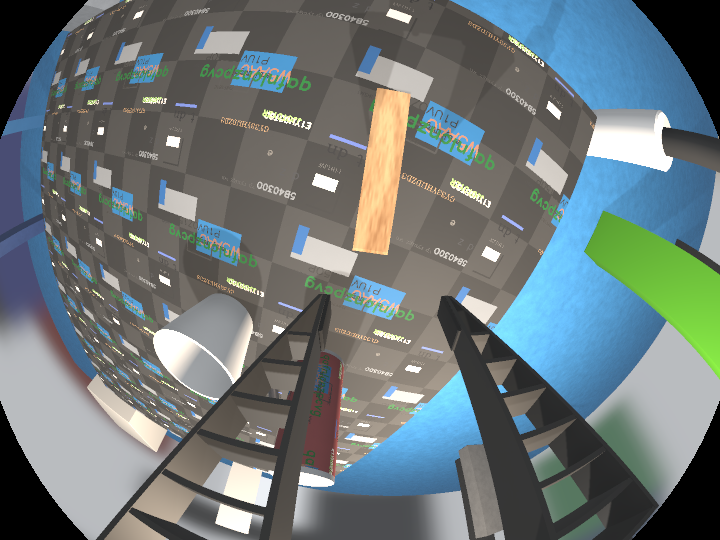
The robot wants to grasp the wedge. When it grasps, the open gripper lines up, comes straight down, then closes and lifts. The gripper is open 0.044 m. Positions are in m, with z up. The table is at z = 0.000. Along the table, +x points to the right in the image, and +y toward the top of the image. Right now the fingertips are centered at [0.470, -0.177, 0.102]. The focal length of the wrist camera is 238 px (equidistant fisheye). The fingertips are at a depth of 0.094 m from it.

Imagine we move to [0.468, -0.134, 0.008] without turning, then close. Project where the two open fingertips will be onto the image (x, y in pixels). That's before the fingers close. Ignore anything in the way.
[344, 175] and [406, 177]

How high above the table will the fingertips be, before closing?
0.008 m

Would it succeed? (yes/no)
yes
